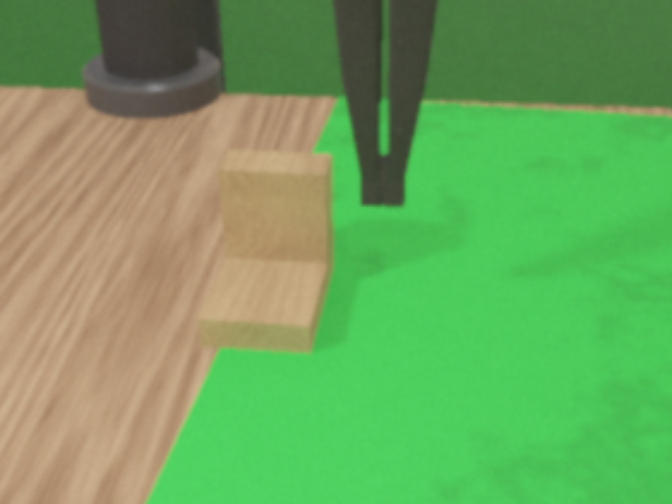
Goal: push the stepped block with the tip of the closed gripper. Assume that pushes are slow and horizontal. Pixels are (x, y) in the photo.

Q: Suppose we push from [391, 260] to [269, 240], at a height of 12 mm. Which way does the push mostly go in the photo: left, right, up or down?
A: left

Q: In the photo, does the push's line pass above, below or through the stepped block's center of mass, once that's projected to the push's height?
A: Above it

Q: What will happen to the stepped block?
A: It slides, and turns counterclockwise by about 45° (seen from above).
